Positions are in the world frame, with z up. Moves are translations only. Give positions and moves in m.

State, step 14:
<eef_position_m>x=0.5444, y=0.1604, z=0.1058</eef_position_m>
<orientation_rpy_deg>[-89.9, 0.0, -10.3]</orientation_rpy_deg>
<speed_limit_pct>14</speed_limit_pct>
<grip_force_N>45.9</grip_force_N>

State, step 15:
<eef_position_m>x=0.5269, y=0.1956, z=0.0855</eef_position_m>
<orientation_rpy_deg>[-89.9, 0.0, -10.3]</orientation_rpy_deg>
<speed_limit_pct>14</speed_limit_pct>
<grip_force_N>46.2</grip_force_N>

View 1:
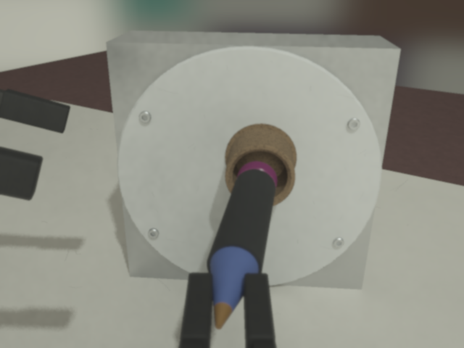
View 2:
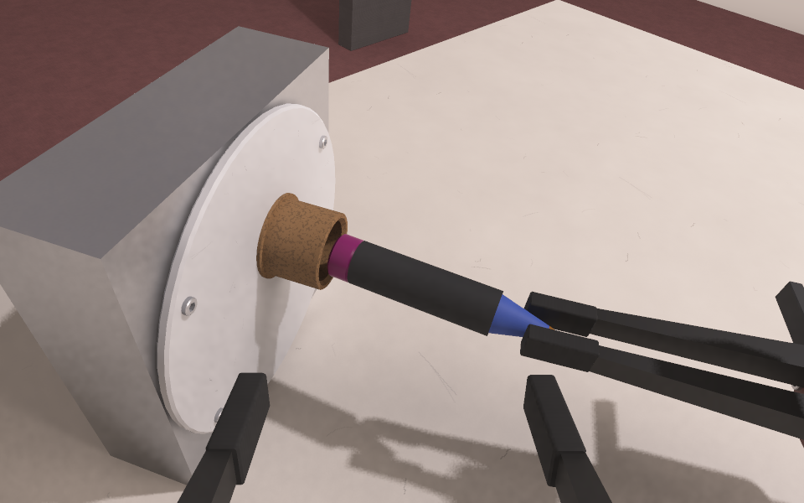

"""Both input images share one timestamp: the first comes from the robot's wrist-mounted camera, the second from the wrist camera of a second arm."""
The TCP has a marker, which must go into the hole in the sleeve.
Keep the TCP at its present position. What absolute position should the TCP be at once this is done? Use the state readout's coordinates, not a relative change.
x=0.5269, y=0.1956, z=0.0855
